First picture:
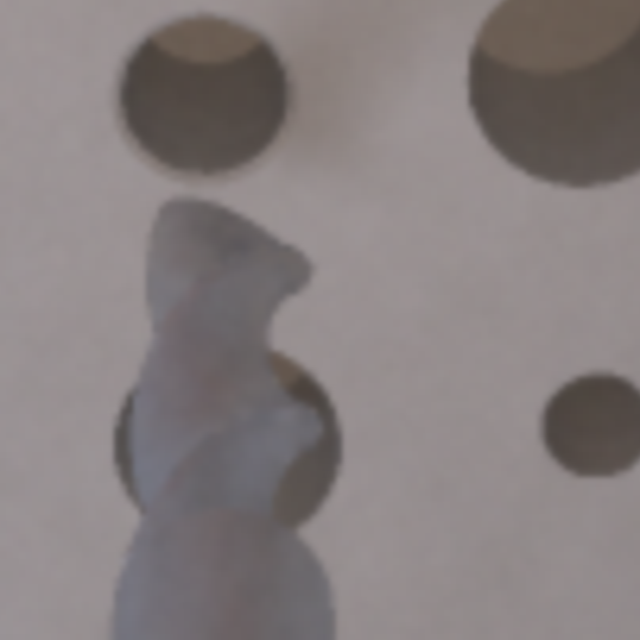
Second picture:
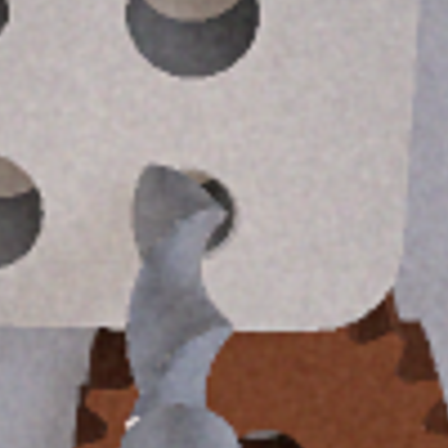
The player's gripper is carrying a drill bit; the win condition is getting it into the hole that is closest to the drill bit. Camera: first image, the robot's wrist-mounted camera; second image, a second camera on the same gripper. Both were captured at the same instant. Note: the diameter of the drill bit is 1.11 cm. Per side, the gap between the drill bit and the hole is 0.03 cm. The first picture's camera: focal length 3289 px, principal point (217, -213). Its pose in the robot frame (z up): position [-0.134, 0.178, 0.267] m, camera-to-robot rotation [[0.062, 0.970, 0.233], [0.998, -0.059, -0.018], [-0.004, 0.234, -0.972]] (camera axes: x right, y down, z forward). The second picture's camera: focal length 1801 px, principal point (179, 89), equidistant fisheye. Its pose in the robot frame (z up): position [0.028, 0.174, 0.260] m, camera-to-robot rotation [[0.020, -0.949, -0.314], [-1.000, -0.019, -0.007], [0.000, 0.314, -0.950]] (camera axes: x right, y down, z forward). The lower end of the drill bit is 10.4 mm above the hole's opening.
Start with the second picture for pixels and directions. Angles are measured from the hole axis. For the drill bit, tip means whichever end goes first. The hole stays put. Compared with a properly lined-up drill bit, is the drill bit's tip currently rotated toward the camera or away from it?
The tip is rotated 3° toward the camera.
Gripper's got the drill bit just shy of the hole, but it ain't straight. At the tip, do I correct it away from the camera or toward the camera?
Away
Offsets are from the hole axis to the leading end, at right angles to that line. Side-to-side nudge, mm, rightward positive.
1.1 mm
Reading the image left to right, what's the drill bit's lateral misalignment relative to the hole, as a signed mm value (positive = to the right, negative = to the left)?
-1.1 mm
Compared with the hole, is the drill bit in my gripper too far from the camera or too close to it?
It's too close to the camera.
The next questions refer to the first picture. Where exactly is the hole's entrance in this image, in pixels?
(204, 99)
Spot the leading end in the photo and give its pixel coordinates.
(229, 248)
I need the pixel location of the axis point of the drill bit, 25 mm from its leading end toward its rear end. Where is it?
(227, 380)
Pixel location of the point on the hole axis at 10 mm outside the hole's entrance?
(203, 147)
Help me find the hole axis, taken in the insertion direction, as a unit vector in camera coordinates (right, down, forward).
[0.00, -0.23, 0.97]
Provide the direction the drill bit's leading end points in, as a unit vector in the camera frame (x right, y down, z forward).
[0.01, -0.18, 0.98]
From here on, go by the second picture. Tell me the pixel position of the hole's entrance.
(188, 216)
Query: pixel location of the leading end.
(179, 193)
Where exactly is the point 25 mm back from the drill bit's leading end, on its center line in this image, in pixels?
(179, 290)
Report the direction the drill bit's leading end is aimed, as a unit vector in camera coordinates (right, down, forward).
[0.00, -0.36, 0.93]
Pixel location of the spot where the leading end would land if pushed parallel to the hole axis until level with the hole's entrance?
(179, 163)
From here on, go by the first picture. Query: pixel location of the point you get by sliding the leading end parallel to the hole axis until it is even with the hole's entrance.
(229, 193)
